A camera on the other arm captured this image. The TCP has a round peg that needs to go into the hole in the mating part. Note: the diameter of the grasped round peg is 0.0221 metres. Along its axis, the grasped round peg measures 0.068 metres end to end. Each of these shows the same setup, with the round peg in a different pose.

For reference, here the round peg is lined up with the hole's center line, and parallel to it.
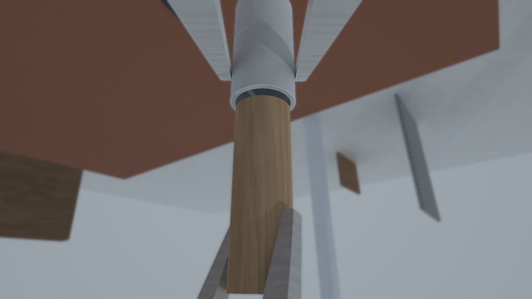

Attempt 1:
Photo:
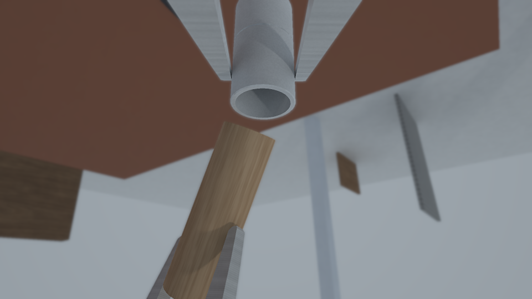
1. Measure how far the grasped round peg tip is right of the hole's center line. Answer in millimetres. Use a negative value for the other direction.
-5.0

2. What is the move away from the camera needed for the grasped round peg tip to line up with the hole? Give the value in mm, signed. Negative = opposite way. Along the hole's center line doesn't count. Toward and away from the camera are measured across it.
-2.6
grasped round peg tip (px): [250, 131]

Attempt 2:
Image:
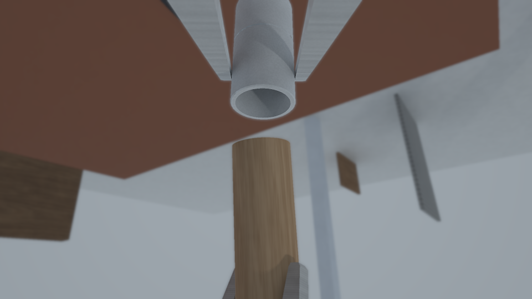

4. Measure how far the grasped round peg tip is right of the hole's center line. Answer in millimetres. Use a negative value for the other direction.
-0.5

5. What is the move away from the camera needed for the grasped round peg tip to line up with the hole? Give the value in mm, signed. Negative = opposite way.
+2.4
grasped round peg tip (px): [261, 145]

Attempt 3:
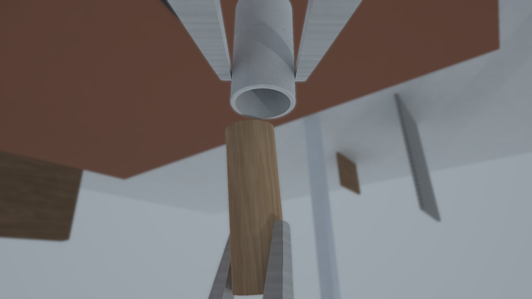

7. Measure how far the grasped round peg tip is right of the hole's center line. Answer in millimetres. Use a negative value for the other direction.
-5.5

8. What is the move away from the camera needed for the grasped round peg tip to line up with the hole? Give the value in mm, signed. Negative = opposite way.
-17.3
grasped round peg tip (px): [249, 129]
